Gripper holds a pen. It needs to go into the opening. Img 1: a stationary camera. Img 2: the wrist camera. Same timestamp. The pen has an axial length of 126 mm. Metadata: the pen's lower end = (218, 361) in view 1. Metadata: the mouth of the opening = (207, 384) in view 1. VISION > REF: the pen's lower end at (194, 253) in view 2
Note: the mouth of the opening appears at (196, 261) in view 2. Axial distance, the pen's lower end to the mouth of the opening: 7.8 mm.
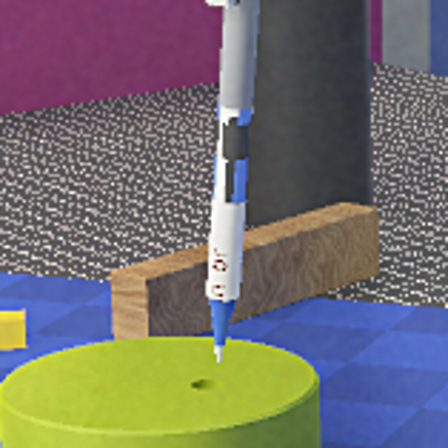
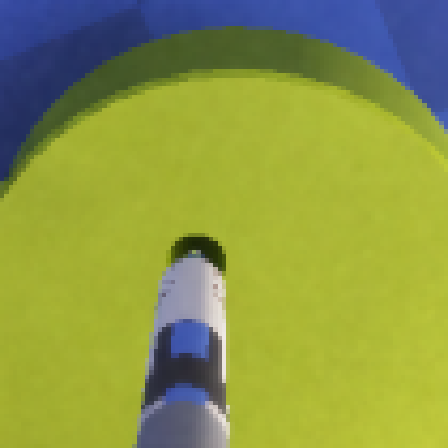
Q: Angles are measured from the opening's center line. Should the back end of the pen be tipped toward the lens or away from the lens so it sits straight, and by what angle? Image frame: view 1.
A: Away from the lens, 9°
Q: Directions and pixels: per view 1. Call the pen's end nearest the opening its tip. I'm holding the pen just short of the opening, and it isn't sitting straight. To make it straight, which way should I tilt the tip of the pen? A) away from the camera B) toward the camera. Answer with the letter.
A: B
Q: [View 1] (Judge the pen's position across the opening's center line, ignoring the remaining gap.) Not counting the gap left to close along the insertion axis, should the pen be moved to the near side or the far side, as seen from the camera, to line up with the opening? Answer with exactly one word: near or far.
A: far
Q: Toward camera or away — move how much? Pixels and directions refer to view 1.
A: 3.8 mm away from the camera.
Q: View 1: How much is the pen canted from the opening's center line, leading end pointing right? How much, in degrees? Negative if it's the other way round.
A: -5
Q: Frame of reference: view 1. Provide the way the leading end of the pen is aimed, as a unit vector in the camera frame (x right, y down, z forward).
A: [-0.08, 0.87, 0.49]
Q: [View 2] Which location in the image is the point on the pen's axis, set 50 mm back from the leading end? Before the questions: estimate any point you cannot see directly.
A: (187, 357)
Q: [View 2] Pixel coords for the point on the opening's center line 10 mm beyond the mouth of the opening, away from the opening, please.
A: (193, 289)
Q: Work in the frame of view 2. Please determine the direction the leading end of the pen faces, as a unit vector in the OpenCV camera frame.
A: [-0.04, -0.05, 1.00]
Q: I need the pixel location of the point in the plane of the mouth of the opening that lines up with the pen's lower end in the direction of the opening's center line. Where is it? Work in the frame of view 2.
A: (196, 232)
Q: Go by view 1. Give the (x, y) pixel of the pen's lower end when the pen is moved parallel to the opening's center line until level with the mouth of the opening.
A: (219, 388)
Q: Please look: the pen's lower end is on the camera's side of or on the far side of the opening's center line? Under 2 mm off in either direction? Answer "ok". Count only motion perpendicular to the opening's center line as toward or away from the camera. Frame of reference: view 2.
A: Camera's side
